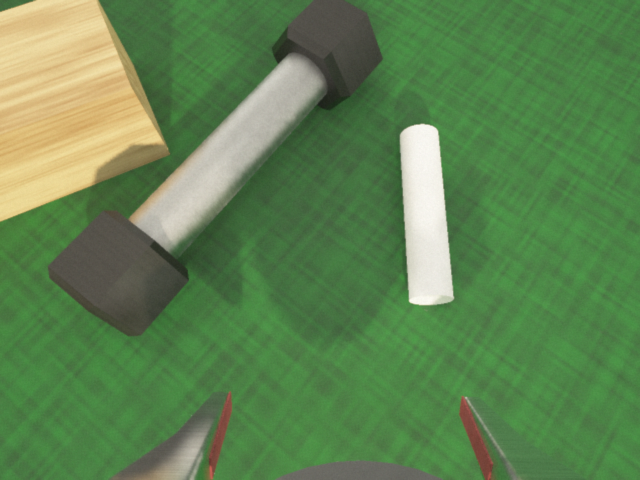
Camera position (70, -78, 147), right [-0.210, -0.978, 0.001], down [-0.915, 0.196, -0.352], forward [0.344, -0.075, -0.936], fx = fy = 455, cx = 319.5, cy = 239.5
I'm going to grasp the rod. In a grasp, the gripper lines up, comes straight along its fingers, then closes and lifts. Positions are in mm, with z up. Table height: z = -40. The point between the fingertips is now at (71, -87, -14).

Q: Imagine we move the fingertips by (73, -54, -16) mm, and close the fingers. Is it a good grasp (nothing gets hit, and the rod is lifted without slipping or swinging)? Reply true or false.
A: true
